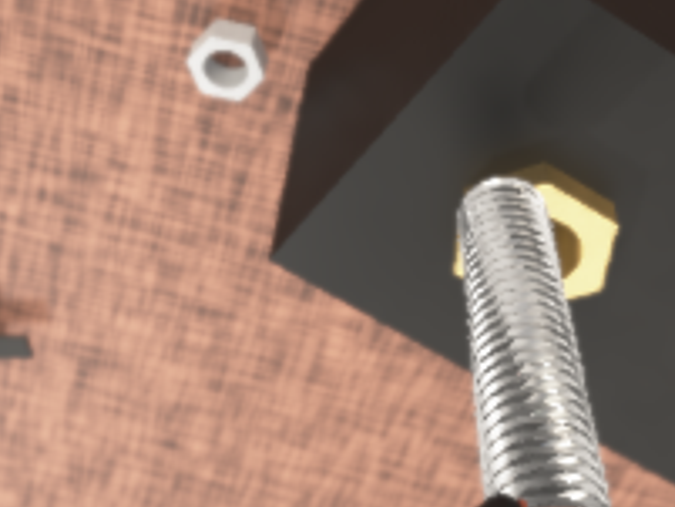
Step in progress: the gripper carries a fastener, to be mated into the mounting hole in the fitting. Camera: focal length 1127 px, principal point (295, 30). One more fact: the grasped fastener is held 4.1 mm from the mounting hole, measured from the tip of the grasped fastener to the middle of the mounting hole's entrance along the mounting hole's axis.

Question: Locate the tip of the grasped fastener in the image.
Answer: (502, 212)

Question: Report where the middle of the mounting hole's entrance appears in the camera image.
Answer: (534, 251)

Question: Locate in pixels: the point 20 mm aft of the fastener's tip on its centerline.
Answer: (518, 317)

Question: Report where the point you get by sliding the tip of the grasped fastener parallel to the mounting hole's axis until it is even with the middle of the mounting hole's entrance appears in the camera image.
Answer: (501, 191)

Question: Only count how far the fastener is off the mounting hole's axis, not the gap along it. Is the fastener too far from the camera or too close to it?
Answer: Too close to the camera, by 11 mm.

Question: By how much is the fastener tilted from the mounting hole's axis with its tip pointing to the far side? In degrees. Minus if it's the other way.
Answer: 3.4

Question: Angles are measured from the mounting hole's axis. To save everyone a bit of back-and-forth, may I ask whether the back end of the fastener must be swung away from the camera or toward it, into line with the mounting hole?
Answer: Away

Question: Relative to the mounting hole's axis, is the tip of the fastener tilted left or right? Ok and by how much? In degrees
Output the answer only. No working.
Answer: Left, 3.5°

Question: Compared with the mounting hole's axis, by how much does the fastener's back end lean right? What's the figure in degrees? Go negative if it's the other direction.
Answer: 3.5

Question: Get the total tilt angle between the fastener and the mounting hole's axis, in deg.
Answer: 4.9°
